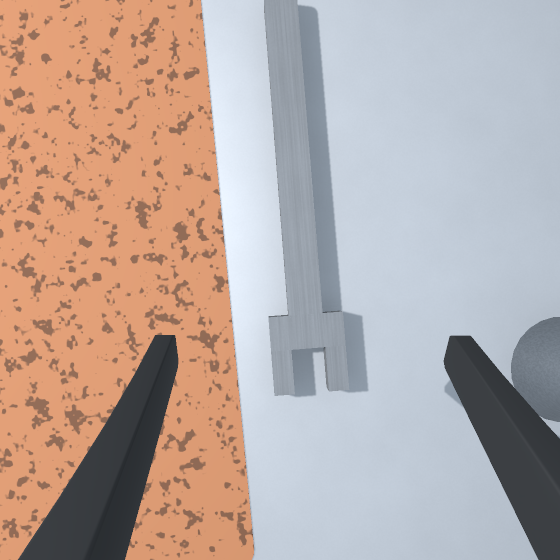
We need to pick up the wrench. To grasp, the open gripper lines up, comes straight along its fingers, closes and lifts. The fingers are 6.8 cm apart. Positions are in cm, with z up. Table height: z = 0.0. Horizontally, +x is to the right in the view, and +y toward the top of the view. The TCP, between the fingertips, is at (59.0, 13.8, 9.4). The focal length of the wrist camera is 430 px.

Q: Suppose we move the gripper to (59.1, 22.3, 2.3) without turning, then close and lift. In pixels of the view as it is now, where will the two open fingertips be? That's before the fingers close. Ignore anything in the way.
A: (219, 123) and (380, 125)

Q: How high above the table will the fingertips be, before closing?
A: 2.3 cm

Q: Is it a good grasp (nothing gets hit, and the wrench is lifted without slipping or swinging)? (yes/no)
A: no

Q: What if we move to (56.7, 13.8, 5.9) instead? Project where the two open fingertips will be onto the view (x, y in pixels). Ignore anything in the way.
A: (132, 334) and (336, 334)

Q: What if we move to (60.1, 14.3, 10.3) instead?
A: (219, 331) and (511, 332)

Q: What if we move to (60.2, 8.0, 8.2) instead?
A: (230, 556) and (475, 555)

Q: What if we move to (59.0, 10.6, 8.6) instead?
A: (183, 464) and (435, 464)

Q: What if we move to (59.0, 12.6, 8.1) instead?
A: (188, 387) and (429, 387)

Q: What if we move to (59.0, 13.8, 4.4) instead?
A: (207, 329) and (392, 329)

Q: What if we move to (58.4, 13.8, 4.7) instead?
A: (189, 330) and (376, 331)
